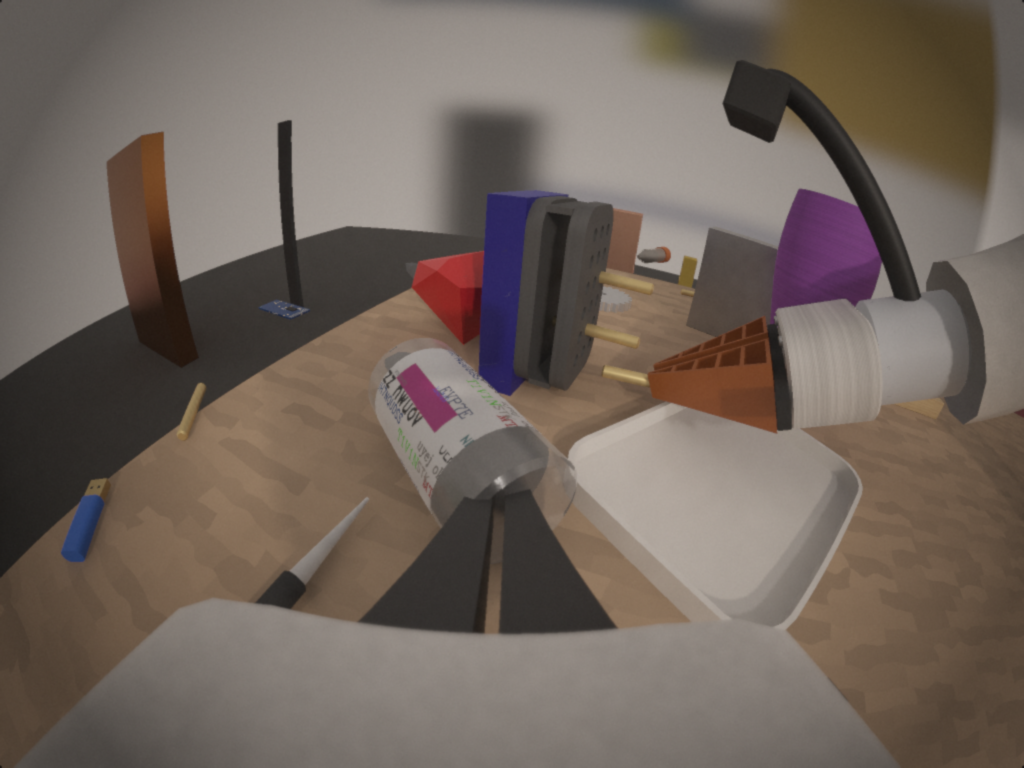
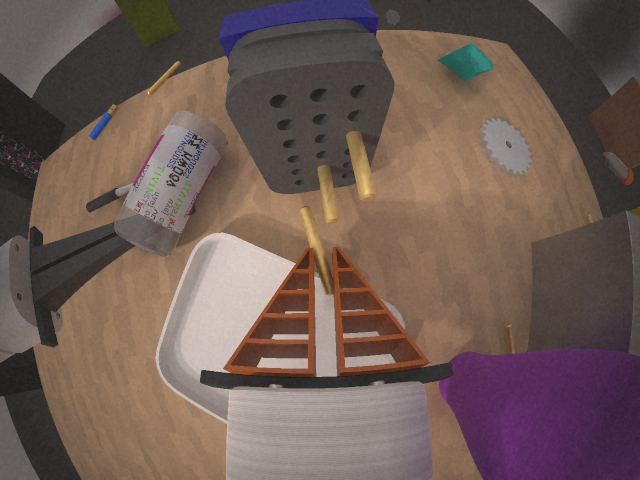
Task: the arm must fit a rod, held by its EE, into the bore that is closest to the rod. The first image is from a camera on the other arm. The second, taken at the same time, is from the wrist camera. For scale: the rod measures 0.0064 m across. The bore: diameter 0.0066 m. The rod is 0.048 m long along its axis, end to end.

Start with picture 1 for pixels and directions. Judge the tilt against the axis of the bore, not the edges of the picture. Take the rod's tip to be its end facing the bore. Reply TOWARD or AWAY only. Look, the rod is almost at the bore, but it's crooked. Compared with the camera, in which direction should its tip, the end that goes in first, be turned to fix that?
AWAY
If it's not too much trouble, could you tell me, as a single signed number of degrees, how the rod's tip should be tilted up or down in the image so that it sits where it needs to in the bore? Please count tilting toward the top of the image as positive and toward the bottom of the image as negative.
+3.9°
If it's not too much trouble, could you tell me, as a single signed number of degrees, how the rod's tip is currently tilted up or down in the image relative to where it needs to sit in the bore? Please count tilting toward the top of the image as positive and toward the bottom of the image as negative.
-3.9°
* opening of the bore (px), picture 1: [575, 360]
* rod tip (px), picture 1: [602, 370]
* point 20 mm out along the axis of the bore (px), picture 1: [612, 371]
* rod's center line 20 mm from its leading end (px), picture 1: [640, 379]
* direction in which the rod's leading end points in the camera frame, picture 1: [-0.95, -0.22, 0.21]
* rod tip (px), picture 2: [304, 207]
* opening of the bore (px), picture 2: [300, 182]
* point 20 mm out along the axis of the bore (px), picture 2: [305, 216]
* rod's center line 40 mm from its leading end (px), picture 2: [327, 280]
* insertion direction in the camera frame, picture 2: [-0.14, -0.97, 0.20]
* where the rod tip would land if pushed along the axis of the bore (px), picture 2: [301, 183]
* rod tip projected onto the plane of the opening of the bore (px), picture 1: [575, 362]
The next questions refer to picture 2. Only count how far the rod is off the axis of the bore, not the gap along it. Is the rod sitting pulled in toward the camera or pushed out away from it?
Pushed out away from the camera, 1 mm.
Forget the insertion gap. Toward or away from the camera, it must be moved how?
Toward the camera
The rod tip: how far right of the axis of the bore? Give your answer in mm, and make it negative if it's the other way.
0
